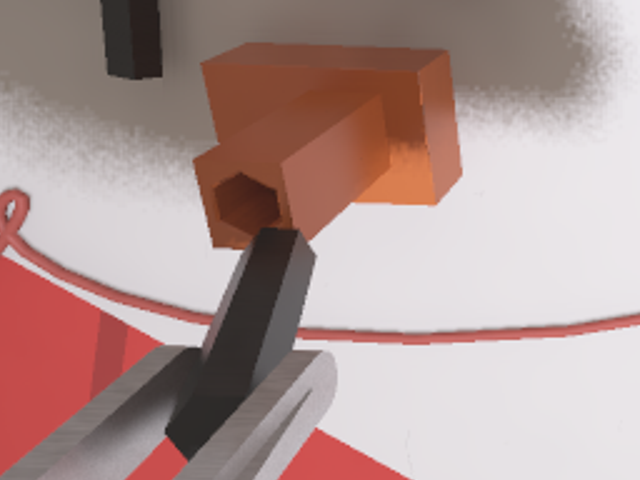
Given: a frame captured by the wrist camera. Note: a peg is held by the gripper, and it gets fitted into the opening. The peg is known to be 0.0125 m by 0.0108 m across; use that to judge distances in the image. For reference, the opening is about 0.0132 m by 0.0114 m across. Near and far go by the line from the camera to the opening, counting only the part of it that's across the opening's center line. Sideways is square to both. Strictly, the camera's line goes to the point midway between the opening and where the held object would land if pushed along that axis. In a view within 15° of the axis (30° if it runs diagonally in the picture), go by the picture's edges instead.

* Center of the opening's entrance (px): (246, 206)
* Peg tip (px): (279, 254)
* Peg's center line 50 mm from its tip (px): (228, 402)
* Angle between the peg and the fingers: 20 degrees
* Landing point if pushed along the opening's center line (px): (285, 249)
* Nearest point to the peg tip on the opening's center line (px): (240, 211)

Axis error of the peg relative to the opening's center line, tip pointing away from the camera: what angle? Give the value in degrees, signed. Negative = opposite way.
16

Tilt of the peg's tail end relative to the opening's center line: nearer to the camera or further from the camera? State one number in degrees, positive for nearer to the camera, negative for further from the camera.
16

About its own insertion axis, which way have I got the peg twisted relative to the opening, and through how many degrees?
Counterclockwise, through 20 degrees.

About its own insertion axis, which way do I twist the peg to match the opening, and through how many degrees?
Clockwise, through 20 degrees.
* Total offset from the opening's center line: 10.4 mm
